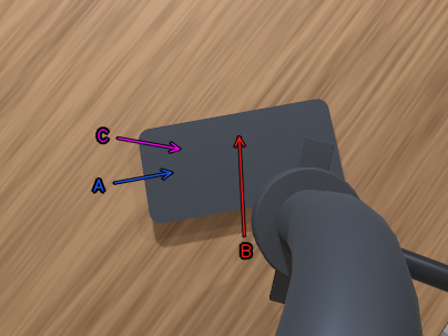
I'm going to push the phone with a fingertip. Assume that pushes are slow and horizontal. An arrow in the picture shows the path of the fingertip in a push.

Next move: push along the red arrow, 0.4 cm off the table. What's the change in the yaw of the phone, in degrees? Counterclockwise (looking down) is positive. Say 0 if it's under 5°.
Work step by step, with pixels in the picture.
The push goes from (244, 235) to (239, 137).
In the picture, it goes mostly up.
The center of mass is at (240, 160).
The push's line passes through the center of mass.
Pushing up, through the center of mass, slides it with almost no turn.
Answer: 0
